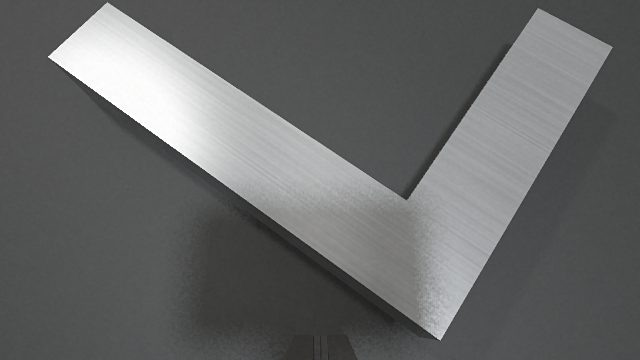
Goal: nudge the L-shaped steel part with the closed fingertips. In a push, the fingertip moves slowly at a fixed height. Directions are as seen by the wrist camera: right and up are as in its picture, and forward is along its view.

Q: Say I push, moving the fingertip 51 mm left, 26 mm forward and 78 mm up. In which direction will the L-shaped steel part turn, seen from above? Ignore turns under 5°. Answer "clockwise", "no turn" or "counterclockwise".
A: clockwise

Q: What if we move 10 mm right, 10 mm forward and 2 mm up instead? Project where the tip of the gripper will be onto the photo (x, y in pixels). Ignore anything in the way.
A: [358, 334]
